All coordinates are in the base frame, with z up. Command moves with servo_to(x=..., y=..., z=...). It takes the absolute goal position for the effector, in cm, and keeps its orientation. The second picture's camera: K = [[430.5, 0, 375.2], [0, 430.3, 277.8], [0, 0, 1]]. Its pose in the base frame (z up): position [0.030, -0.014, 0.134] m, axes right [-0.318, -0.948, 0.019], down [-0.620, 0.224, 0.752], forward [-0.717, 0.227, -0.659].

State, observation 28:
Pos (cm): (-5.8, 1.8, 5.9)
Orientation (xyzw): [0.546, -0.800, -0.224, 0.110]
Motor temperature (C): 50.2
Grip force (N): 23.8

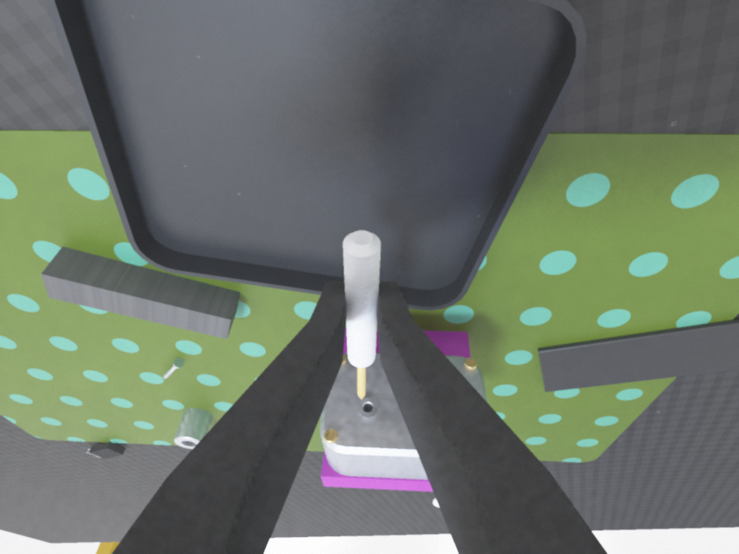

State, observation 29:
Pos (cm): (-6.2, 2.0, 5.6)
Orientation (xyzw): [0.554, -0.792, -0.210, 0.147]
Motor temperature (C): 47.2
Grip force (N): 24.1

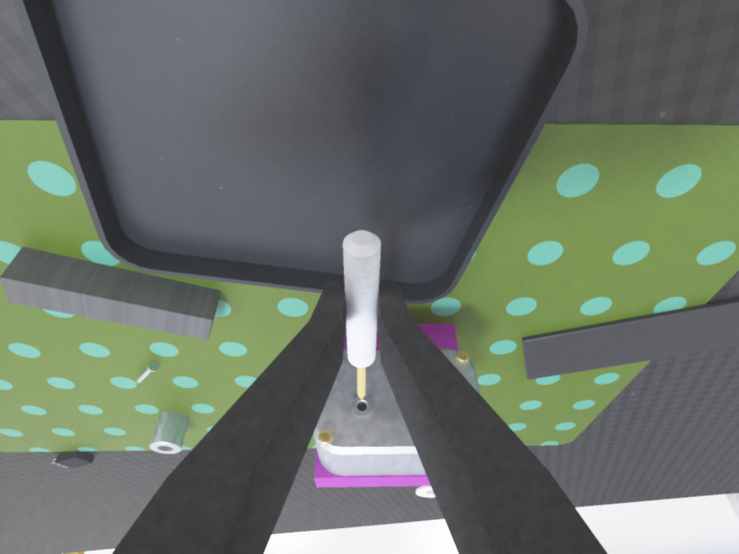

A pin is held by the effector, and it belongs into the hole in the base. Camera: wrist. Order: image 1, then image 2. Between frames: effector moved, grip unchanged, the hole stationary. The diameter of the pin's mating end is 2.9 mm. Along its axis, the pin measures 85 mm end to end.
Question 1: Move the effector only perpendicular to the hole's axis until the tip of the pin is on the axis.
servo_to(x=-6.2, y=2.0, z=5.6)
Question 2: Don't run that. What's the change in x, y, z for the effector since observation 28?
(-0.4, 0.2, -0.3)
